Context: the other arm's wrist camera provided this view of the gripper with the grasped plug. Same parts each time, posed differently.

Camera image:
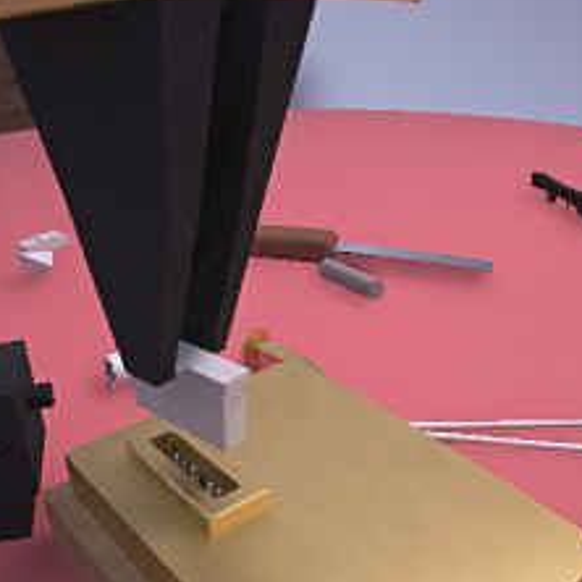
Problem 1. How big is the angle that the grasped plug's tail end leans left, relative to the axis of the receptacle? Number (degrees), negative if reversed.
-1
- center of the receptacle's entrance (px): [192, 462]
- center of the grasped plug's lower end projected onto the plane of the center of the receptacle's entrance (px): [192, 462]

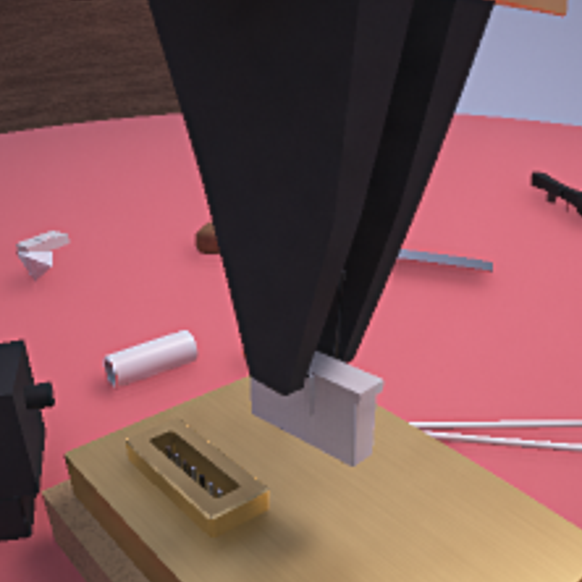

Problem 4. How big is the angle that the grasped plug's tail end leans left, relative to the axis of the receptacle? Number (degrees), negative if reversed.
0
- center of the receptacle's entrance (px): [192, 462]
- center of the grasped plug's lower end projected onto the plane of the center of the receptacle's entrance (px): [308, 481]

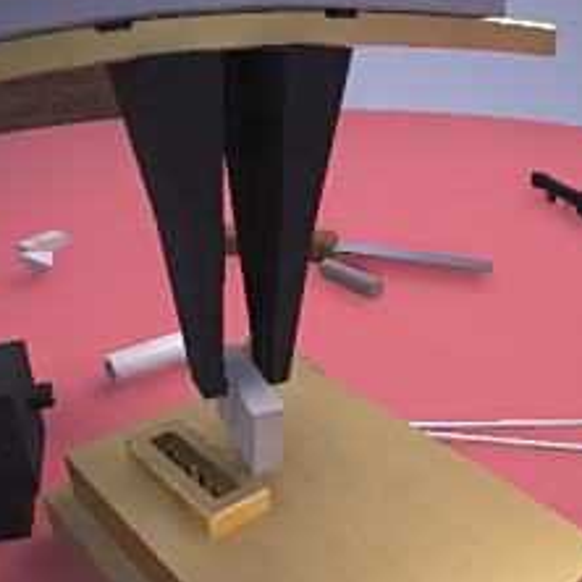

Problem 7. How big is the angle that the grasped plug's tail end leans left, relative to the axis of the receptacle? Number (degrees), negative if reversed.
-1
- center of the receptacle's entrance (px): [192, 462]
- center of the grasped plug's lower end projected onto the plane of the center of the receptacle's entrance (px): [246, 440]
